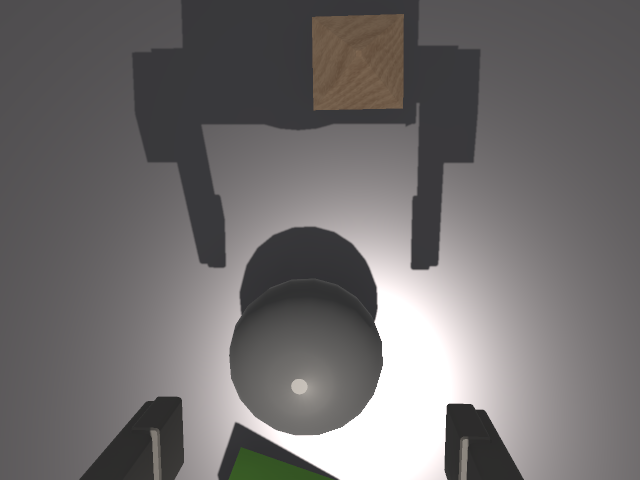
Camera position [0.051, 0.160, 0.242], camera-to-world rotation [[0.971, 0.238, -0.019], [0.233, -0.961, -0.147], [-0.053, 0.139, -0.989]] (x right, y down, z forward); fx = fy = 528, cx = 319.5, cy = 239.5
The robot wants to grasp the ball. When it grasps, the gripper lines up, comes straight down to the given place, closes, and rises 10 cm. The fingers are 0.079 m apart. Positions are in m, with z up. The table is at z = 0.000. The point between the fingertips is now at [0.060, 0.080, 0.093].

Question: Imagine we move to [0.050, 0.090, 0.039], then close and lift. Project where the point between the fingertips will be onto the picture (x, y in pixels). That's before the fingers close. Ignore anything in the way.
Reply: [303, 338]

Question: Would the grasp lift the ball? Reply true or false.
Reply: true
